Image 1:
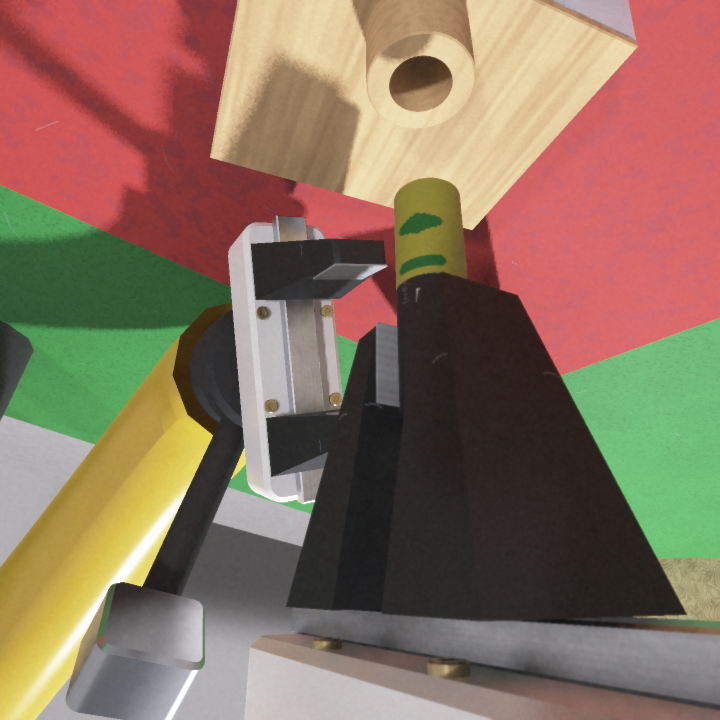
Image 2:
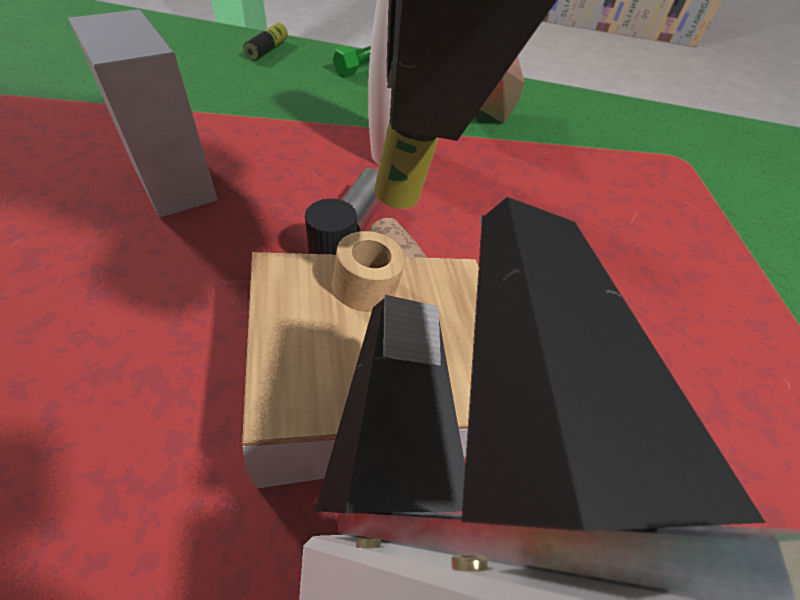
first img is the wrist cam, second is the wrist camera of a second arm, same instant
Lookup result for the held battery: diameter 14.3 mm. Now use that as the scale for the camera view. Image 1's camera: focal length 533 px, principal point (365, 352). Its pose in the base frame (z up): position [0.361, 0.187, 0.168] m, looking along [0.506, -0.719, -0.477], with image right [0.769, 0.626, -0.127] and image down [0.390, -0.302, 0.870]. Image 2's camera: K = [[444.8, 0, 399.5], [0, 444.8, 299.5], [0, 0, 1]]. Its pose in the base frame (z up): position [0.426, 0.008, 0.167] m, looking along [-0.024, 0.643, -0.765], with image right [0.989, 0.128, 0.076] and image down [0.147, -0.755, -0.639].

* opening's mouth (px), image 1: (420, 85)
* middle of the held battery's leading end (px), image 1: (426, 199)
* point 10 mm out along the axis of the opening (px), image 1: (422, 115)
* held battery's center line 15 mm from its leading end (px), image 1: (430, 257)
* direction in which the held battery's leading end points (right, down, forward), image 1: [0.00, -0.91, 0.41]
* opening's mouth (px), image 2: (371, 253)
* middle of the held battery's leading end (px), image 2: (396, 194)
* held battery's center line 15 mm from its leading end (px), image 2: (407, 152)
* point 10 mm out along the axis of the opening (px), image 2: (376, 233)
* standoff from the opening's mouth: 30 mm
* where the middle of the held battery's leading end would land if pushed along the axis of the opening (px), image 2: (379, 262)
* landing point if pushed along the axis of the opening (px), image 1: (420, 102)
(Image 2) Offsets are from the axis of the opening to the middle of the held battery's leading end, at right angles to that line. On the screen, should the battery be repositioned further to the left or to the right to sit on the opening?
It should be repositioned further to the left.
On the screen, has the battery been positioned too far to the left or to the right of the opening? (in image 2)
It has been positioned too far to the right.
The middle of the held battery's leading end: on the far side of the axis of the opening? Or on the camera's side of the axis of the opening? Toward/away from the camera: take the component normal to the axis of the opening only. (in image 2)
camera's side
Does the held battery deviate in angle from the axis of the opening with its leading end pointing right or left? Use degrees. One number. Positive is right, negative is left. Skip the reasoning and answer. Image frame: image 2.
-1
